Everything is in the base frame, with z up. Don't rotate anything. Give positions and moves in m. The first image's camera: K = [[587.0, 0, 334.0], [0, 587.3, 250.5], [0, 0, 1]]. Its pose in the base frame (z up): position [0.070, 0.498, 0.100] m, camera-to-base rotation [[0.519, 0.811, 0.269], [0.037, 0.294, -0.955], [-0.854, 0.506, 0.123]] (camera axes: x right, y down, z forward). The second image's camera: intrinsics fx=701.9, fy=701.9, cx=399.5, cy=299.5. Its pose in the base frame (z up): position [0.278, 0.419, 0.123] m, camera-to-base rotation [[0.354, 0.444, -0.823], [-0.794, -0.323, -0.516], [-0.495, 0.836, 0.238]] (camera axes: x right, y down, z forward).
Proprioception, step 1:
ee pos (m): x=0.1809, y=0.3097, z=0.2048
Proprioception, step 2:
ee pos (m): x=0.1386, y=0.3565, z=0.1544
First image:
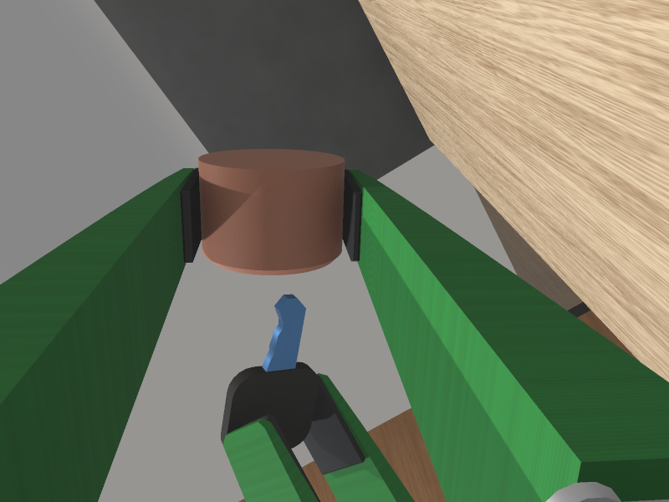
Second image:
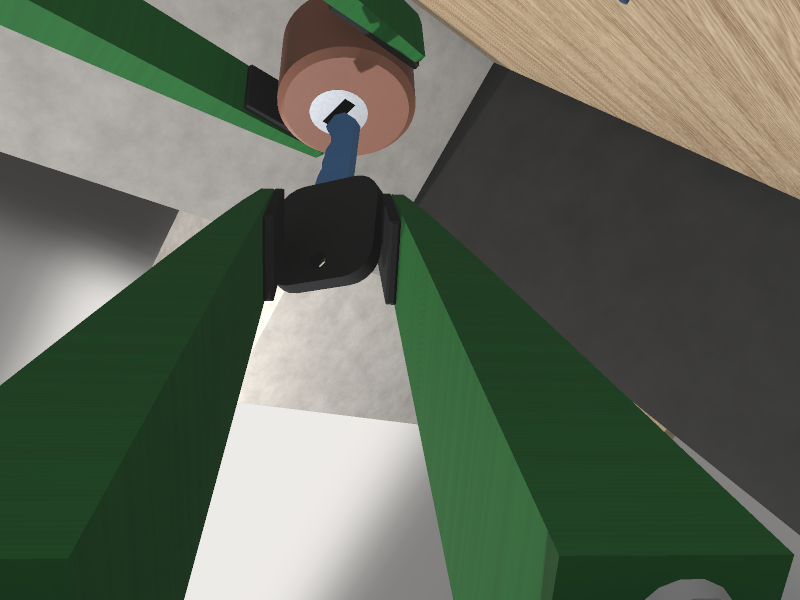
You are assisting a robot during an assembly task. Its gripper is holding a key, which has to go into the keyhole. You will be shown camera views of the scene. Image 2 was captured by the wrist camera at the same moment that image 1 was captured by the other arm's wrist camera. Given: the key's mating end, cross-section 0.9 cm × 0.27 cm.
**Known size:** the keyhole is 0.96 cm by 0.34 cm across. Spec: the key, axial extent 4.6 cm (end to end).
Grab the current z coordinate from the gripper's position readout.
0.1544
